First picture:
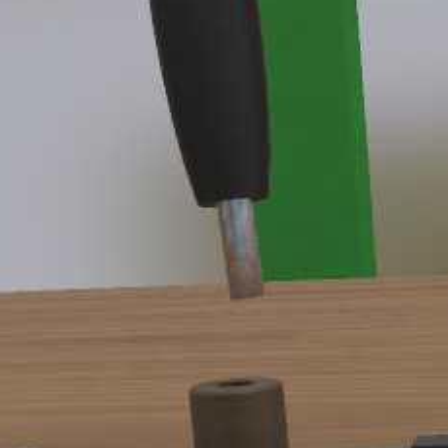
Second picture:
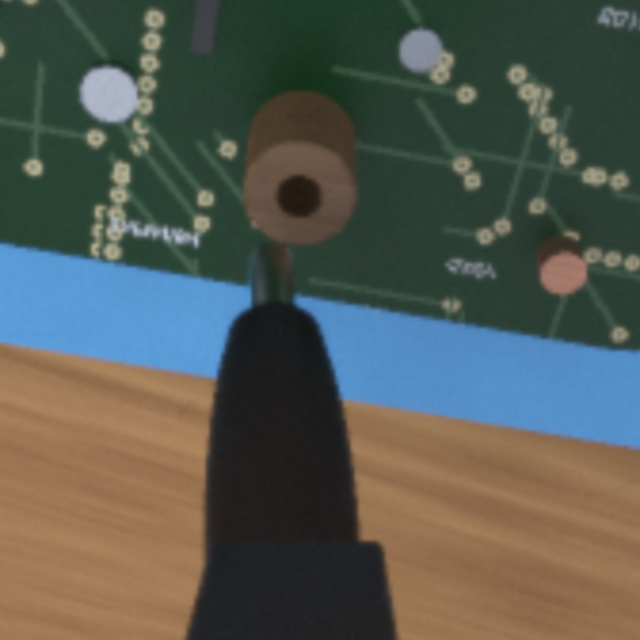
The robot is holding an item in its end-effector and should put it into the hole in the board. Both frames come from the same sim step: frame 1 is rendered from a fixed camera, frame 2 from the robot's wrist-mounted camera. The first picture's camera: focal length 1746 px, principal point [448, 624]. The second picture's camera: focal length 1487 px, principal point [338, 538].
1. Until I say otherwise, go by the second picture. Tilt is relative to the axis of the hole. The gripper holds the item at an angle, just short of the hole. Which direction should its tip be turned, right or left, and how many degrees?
Right, 3.9 degrees

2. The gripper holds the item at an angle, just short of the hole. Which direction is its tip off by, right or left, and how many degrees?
Left, 3.9 degrees

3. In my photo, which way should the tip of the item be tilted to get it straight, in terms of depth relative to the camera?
Away from the camera

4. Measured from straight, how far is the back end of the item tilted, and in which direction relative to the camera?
8.2°, away from the camera

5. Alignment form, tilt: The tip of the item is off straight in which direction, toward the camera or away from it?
The tip is off straight by 8.2° toward the camera.

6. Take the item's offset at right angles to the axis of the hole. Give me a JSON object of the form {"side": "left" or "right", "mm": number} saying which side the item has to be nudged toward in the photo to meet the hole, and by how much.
{"side": "right", "mm": 2.4}

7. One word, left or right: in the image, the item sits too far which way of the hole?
left

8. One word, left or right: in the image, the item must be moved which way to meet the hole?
right

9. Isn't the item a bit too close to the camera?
No
